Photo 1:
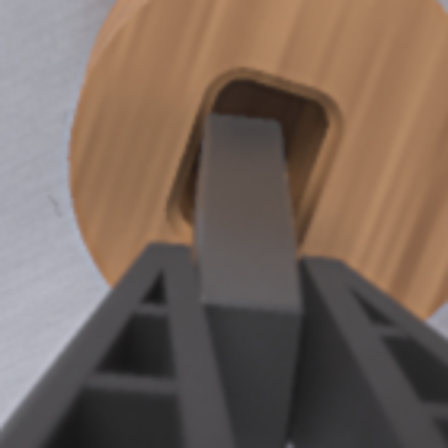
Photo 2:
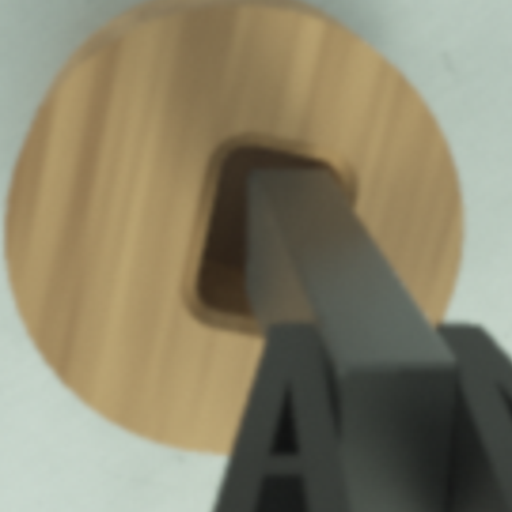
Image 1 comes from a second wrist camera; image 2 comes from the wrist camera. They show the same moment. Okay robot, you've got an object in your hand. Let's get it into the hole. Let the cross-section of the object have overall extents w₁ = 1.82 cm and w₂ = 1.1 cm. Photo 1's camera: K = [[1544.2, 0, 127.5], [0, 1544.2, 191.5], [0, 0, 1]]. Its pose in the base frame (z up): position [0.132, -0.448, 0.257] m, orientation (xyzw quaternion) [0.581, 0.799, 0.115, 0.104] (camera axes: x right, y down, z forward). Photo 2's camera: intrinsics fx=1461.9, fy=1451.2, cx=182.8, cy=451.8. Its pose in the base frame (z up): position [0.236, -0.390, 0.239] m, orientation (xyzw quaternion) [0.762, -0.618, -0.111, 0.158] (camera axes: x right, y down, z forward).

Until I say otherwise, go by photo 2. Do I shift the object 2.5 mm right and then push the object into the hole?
Not yet. That move goes the wrong way. Turn the object 12 degrees clockwise, as seen from its rear end. Move the object 2.5 mm left. Then slide it straight in.
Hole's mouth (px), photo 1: (254, 169)
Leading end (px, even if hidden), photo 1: (236, 176)
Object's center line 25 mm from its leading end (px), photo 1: (237, 228)
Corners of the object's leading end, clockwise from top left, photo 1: (208, 116), (277, 123), (263, 236), (195, 228)
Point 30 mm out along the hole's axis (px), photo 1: (264, 237)
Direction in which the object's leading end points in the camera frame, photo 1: [0.06, -0.28, 0.96]
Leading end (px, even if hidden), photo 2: (287, 233)
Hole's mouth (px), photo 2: (268, 240)
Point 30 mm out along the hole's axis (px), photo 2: (288, 300)
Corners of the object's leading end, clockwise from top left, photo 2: (252, 172), (325, 171), (321, 292), (250, 293)
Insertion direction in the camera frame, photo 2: [-0.03, -0.38, 0.93]
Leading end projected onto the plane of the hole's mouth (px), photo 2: (286, 231)
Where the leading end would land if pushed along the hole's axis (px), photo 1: (236, 175)
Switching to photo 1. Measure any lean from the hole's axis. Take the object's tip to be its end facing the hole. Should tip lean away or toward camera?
toward
